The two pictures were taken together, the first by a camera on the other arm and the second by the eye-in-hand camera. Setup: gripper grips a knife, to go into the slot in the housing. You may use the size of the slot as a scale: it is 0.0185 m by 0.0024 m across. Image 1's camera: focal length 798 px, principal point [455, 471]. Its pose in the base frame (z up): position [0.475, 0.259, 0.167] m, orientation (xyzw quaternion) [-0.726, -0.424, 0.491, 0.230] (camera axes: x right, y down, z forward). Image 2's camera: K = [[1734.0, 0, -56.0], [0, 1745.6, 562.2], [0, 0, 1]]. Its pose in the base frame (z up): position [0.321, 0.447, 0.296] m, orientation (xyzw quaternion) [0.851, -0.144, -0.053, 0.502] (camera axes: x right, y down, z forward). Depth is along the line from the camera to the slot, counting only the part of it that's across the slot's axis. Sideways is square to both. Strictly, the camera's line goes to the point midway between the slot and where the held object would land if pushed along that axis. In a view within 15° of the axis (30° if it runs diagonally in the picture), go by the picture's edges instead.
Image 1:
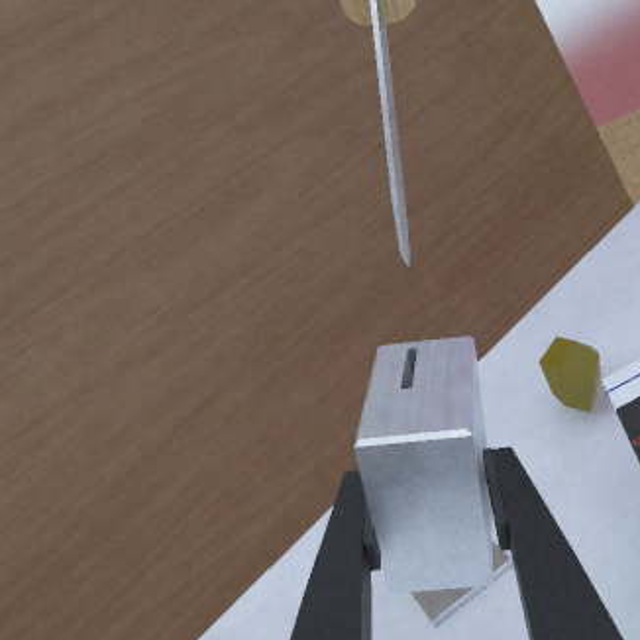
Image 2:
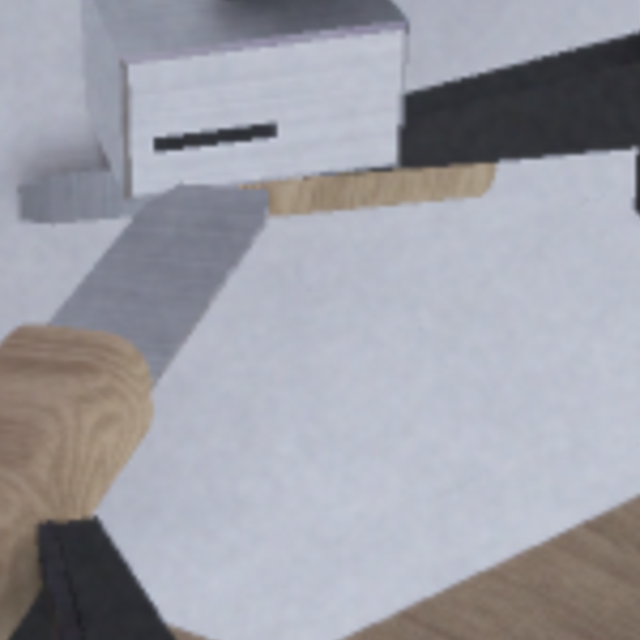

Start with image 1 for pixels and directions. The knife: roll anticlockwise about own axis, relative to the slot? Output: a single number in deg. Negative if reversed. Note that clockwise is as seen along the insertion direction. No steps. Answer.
3
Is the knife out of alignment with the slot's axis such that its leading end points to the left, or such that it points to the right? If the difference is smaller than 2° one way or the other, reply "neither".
Left
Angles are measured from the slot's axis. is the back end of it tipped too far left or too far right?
right
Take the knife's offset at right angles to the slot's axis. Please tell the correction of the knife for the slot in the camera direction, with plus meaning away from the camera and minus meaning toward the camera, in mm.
-3.5 mm
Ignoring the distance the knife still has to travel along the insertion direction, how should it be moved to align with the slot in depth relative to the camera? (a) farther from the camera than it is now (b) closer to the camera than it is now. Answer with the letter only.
b
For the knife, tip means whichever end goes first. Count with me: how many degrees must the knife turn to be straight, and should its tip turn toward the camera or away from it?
31 degrees, away from the camera.
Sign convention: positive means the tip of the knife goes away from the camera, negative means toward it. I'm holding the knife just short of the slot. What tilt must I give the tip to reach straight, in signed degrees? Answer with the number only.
31
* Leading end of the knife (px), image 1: [405, 259]
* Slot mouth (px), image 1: [409, 367]
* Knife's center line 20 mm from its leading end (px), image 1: [394, 158]
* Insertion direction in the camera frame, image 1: [0.13, 0.82, 0.56]
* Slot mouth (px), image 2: [215, 137]
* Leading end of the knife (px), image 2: [223, 188]
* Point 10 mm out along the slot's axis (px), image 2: [231, 165]
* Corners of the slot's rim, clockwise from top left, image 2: [153, 137], [278, 122], [277, 137], [154, 153]
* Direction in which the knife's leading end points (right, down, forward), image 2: [0.44, -0.58, 0.69]
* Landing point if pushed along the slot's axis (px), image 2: [190, 125]
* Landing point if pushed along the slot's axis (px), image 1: [421, 358]
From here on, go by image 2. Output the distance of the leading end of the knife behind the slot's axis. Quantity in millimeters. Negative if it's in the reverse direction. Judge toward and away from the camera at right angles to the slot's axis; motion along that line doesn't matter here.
-3.9
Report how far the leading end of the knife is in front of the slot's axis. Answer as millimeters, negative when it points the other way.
3.9
